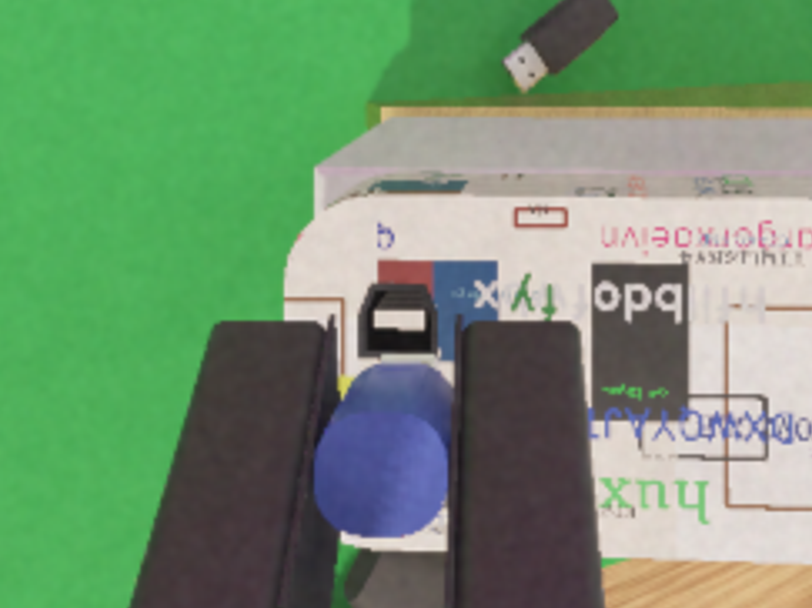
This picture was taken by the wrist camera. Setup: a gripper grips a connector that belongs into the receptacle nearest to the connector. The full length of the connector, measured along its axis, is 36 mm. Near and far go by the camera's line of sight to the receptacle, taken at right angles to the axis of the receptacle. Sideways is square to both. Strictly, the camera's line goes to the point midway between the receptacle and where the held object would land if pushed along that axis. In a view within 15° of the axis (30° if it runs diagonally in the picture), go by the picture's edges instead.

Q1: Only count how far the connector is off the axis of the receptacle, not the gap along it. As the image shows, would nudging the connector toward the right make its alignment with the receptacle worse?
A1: Yes
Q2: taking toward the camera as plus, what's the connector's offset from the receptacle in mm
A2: +2.9 mm
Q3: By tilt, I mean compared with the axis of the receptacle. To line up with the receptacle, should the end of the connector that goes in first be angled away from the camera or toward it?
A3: toward
